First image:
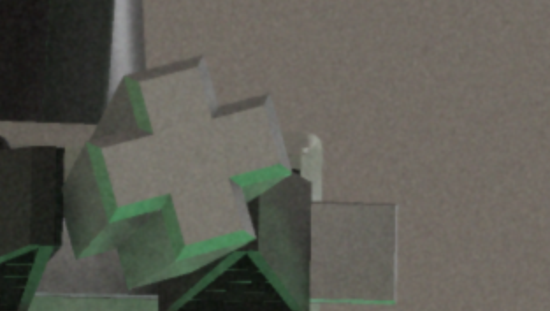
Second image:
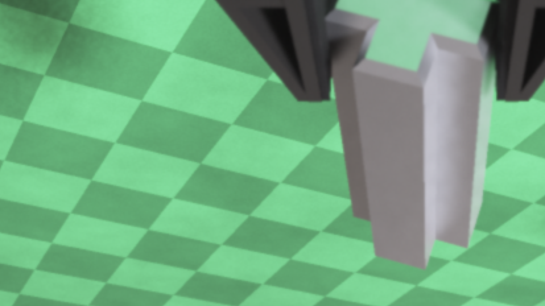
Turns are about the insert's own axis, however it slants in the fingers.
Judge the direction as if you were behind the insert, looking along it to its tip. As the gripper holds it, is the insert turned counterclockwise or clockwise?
Clockwise

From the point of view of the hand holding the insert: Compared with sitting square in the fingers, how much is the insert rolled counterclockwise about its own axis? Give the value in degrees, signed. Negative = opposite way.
-17

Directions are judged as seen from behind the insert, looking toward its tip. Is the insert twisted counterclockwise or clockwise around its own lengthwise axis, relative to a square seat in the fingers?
Clockwise

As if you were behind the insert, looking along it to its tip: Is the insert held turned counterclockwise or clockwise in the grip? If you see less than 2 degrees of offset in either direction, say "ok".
Clockwise
